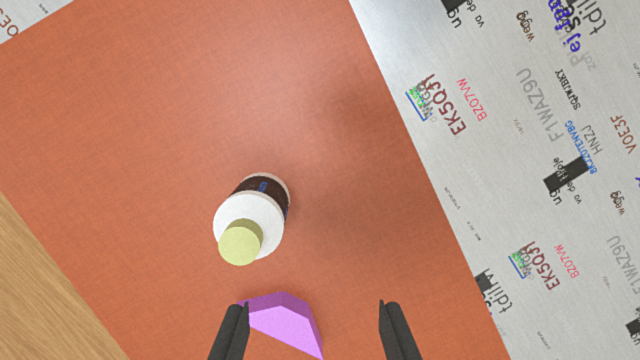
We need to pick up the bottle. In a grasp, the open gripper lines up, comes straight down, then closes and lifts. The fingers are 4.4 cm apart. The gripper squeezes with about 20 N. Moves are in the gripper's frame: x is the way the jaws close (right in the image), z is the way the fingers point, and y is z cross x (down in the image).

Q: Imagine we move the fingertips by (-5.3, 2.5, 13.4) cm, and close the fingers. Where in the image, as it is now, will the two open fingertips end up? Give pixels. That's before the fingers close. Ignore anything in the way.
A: (210, 235) and (270, 234)

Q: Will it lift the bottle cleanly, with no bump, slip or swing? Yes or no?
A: Yes

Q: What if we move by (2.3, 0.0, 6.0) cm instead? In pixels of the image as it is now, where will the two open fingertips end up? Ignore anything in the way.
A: (314, 243) and (401, 242)

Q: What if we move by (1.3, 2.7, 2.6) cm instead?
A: (293, 333) and (395, 332)
